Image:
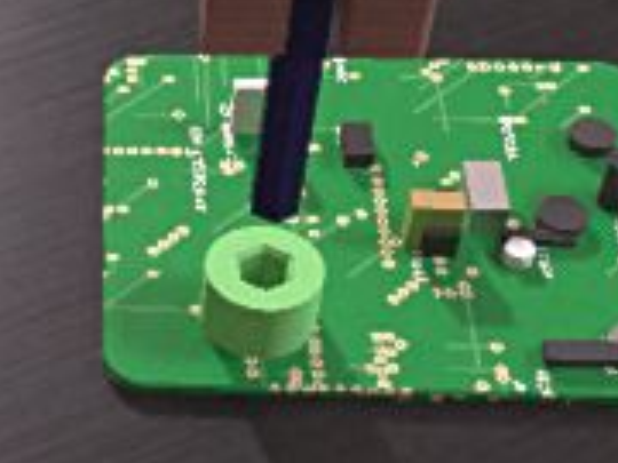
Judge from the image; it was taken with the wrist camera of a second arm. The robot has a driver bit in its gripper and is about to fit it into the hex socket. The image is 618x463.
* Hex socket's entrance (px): (264, 267)
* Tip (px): (273, 208)
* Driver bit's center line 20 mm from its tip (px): (292, 85)
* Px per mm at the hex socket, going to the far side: 5.0
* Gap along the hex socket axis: 1.17 cm
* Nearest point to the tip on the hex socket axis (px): (274, 203)
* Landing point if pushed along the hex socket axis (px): (263, 271)
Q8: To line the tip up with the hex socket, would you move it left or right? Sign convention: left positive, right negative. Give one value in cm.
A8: -0.01
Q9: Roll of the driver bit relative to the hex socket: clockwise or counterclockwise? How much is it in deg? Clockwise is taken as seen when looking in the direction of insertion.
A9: 1 degree clockwise
